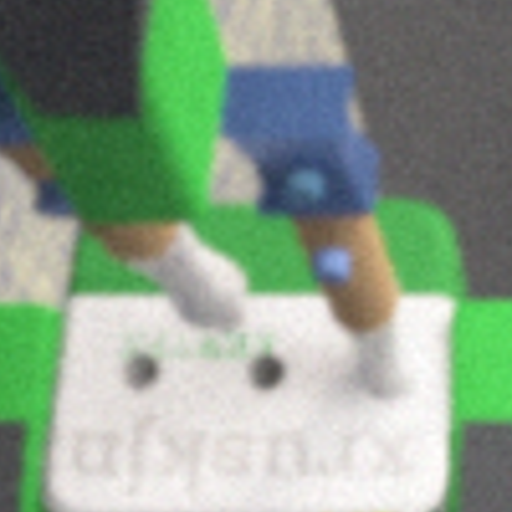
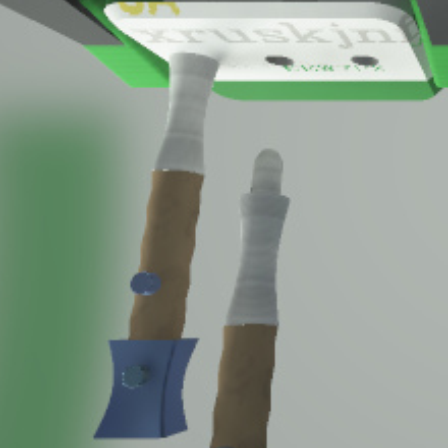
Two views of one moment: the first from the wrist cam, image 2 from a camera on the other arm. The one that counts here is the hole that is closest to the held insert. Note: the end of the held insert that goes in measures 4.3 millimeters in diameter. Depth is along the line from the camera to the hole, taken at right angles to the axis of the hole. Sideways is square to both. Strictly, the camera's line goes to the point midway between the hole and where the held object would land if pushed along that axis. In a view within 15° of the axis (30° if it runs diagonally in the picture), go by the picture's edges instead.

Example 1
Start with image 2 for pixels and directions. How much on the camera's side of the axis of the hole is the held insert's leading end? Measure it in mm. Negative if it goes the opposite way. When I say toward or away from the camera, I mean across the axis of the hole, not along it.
0
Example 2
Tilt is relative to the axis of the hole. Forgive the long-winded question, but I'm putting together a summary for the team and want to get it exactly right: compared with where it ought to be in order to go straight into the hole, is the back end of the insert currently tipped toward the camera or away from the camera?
Toward
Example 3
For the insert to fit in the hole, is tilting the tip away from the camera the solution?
No
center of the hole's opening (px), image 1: (265, 372)
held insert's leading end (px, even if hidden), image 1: (232, 317)
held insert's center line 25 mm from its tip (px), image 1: (147, 232)
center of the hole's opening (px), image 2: (279, 60)
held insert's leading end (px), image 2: (269, 151)
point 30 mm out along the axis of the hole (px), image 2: (260, 243)
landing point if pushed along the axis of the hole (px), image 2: (279, 60)
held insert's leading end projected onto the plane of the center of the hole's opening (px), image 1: (265, 372)
